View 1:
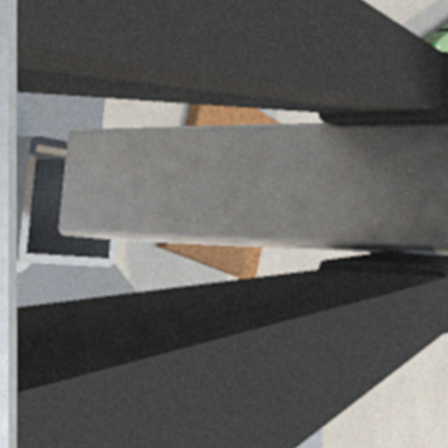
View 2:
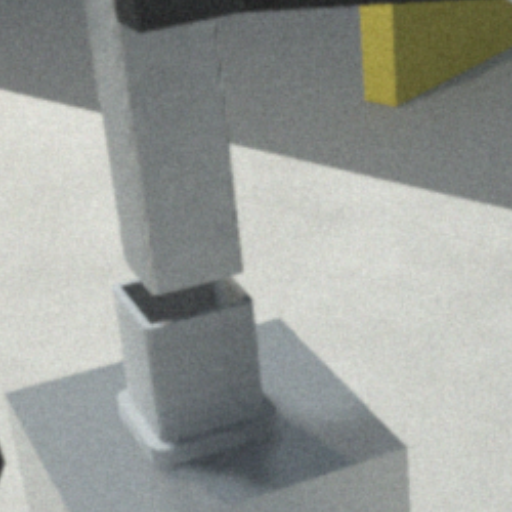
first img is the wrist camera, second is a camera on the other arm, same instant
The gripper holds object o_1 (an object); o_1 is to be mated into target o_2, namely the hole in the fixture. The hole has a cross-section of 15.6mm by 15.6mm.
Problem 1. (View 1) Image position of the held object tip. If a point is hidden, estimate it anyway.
[104, 186]
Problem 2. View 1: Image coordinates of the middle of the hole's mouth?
[74, 203]
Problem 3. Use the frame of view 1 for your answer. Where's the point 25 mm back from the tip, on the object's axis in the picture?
[238, 188]
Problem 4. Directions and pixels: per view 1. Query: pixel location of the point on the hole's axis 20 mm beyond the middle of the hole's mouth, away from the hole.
[175, 206]
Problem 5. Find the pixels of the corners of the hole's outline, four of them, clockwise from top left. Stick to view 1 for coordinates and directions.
[37, 144], [118, 158], [109, 258], [25, 253]
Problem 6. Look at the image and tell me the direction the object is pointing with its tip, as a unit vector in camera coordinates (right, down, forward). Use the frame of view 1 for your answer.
[-0.87, 0.00, 0.49]
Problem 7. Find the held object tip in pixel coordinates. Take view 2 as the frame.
[183, 266]
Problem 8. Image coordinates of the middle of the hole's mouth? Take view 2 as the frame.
[181, 292]
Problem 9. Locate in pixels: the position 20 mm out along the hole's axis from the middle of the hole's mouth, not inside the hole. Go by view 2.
[166, 178]
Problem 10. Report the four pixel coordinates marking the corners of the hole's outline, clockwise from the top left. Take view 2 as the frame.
[119, 285], [210, 263], [245, 299], [150, 324]
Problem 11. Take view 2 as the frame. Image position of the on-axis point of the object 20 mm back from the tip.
[167, 147]
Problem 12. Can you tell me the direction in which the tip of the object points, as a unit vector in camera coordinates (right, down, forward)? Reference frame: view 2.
[0.02, 0.88, 0.47]
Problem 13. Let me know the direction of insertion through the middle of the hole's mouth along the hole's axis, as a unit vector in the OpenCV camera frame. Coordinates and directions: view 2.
[0.02, 0.88, 0.47]
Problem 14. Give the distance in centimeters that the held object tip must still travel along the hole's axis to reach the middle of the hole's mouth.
0.59 cm
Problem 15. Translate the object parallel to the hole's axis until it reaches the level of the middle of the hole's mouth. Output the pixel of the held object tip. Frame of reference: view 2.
[187, 299]
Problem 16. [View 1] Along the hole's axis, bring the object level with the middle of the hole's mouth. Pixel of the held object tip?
[75, 186]
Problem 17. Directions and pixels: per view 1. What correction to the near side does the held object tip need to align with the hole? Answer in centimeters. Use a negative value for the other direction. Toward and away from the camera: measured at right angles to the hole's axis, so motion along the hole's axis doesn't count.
0.01
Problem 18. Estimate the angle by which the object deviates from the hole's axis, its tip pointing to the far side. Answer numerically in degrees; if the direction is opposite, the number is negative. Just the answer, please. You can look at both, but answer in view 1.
0
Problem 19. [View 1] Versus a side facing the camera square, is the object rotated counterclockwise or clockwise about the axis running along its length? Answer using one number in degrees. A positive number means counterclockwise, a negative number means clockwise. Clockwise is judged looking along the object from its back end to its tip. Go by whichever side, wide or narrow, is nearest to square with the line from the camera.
-6
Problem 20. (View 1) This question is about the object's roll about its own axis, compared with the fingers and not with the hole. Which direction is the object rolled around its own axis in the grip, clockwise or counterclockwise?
clockwise
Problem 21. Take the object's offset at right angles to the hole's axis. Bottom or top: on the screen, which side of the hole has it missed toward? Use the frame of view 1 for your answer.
top
